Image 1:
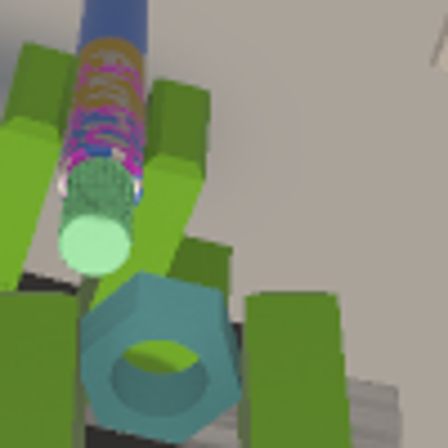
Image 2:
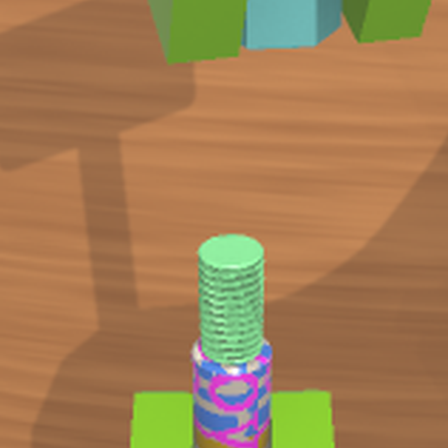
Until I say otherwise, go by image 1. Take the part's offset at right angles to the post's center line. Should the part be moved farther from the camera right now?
Yes

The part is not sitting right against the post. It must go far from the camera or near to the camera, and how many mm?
Far from the camera, by 4 mm.

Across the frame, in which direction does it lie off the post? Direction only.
right

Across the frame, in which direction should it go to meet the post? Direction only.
left
